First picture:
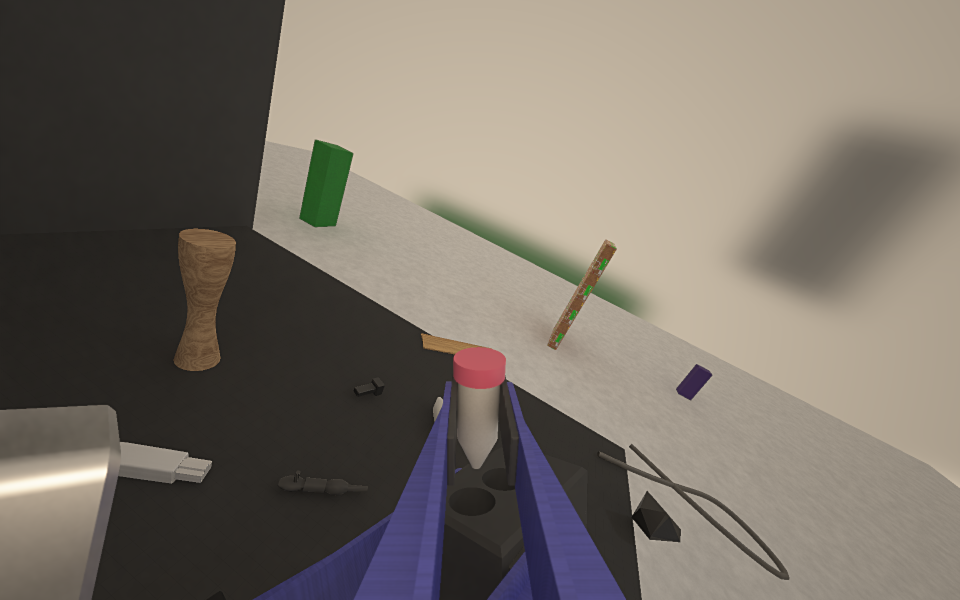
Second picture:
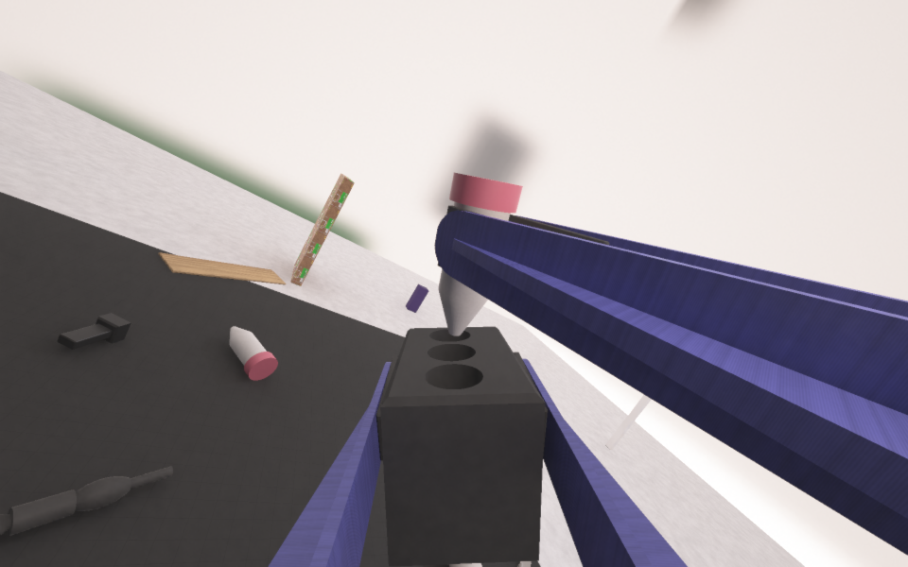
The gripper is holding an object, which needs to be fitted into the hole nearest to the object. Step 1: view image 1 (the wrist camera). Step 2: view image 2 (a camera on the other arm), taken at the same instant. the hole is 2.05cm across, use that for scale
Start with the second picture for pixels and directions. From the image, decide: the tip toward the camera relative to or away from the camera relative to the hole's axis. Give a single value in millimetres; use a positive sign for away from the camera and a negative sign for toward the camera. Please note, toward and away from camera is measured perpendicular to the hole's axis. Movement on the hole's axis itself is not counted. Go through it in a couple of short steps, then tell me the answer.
The second picture: tip at (454, 332), hole at (453, 375)
The first picture: tip at (476, 465), hole at (472, 500)
Let g be the gap along the axis, d the offset away from the second picture's camera, and s the offset to the right in the second picture
s ≈ 0.4 mm
In the second picture it looks 14.5 mm out along the axis: 0.91 g + 0.42 d = 14.5
In the first picture it looks 1.8 mm across the axis (right is positive): 0.68 d + 0.74 s = 1.8
Solving: g = 14.9 mm, d = 2.2 mm
Answer: 2.2
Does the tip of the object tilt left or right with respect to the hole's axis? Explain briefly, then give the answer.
Tip at (454, 332)
50 mm back along its center line: (486, 186)
If it were straight, that would be at (453, 185)
The difference has a component of 31.9 px right
At about 3.21 px/mm, that's 31.9 / 3.21 = 9.9 mm
Its rear end leans asin(9.9 / 50) = 11° that way, so its tip points left
Answer: left
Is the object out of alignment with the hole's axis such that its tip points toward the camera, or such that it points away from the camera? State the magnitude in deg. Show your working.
If it were straight, the object would be seen about 73° from end-on
It's seen about 62° from end-on
Its rear end leans 73 - 62 = 11° toward the camera, so its tip points away from the camera
Answer: 11 degrees away
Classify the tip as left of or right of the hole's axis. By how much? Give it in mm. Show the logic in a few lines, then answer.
Tip at (454, 332), hole at (453, 375)
Gap along the axis ≈ 14.9 mm
Pushed straight in, it lands at (455, 373)
Its miss has a component of 1.2 px right
Scale that way ≈ 2.81 px/mm
Offset = 1.2 / 2.81 = 0.4 mm
Answer: 0.4 mm right
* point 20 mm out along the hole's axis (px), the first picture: (472, 455)
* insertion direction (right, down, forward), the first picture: [-0.01, 1.00, 0.02]
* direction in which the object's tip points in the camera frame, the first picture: [-0.03, 0.96, 0.29]
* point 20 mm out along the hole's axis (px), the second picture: (453, 320)
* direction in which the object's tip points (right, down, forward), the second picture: [-0.18, 0.92, 0.34]
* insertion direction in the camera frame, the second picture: [0.01, 0.99, 0.16]
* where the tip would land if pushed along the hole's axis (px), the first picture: (476, 498)
